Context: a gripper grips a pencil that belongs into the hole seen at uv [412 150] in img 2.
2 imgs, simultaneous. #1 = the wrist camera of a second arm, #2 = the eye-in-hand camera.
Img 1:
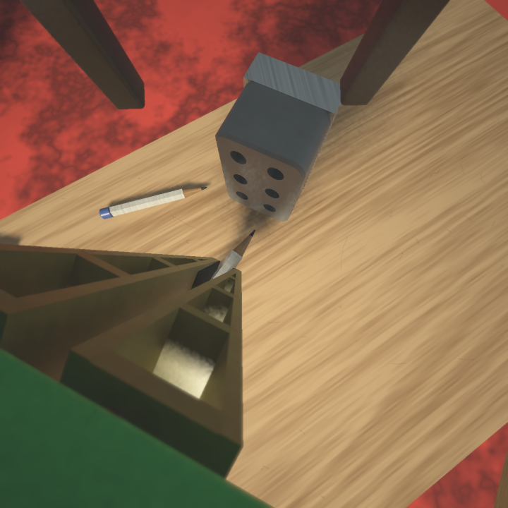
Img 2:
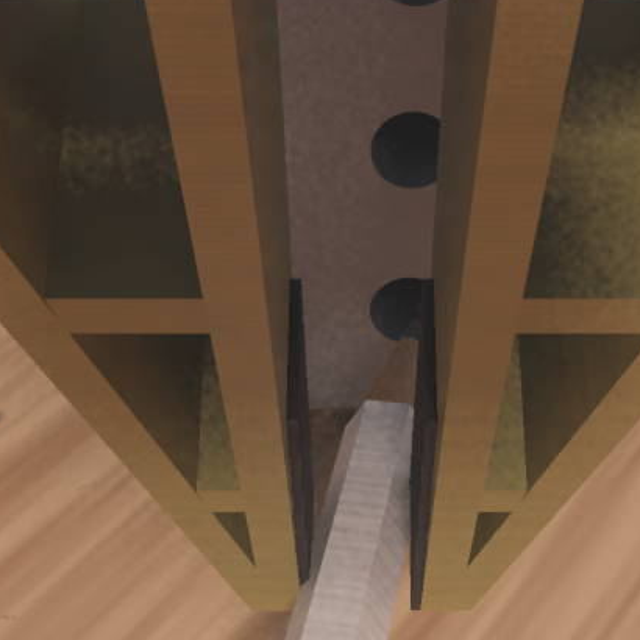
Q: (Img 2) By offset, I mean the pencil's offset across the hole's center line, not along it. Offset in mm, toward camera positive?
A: -7.9 mm
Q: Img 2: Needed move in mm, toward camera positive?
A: 7.9 mm
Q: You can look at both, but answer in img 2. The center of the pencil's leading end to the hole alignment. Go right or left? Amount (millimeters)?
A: Right, 0.7 mm
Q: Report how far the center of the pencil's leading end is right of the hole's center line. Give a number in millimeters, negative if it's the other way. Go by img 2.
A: -0.7
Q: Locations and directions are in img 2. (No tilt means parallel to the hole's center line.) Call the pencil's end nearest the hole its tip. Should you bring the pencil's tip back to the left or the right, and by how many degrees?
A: The left, 10°
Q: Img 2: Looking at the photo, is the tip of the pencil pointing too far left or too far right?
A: It's pointing too far right.
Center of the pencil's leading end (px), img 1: (255, 230)
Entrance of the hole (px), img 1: (272, 193)
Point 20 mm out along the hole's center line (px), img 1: (258, 220)
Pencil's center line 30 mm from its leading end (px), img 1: (227, 267)
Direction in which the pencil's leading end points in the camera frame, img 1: [0.58, -0.79, 0.17]
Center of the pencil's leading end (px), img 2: (415, 321)
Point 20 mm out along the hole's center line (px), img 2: (417, 238)
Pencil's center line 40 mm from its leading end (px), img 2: (352, 572)
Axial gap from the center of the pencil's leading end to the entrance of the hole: 24.1 mm
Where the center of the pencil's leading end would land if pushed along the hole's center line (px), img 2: (410, 210)
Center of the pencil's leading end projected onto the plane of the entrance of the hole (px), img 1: (270, 199)
